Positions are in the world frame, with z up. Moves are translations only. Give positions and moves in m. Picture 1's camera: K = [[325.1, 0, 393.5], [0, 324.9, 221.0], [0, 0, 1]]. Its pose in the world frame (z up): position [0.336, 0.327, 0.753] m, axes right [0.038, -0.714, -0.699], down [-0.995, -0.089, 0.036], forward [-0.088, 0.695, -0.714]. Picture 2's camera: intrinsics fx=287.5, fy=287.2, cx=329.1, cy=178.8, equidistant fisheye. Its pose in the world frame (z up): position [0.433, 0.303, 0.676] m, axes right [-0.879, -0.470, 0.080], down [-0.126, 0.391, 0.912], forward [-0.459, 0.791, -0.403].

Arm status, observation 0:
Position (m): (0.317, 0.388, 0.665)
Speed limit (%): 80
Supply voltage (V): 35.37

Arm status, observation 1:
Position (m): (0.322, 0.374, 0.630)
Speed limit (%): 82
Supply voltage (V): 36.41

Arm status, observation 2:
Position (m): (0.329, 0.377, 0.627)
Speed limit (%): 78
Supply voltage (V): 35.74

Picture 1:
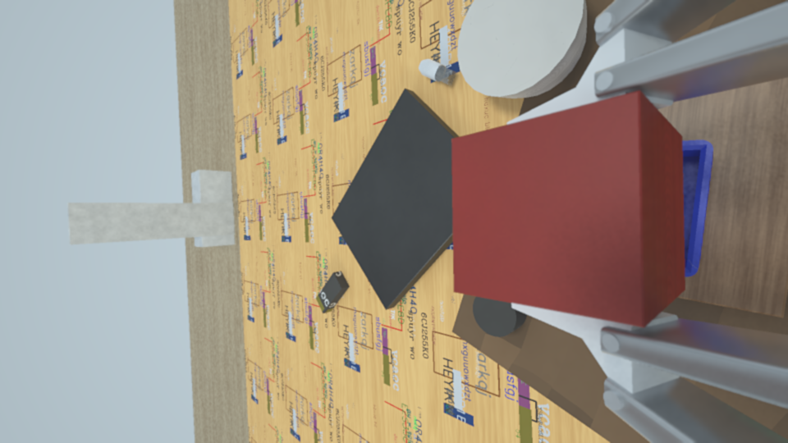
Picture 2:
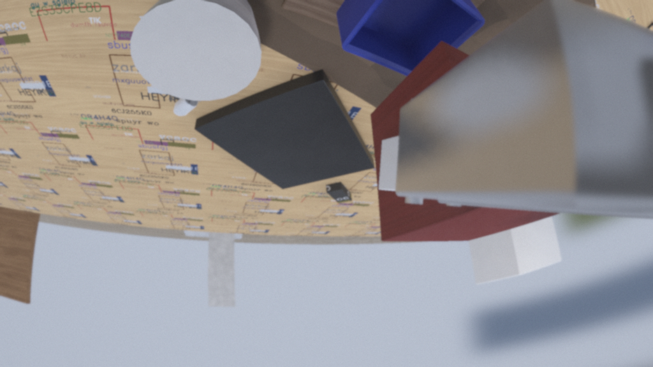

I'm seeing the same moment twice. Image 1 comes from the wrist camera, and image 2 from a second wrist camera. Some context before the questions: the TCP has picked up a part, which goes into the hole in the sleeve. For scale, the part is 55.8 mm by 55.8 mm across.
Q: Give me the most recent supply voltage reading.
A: 35.74 V

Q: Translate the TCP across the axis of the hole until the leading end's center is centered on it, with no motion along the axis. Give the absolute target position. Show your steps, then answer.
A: Now at (0.329, 0.377, 0.627)
Move by (0.004, 0.000, 0.000)
x: 0.329 + 0.004 = 0.333
y: 0.377 + 0.000 = 0.377
z: 0.627 + 0.000 = 0.627
So: (0.333, 0.377, 0.627)
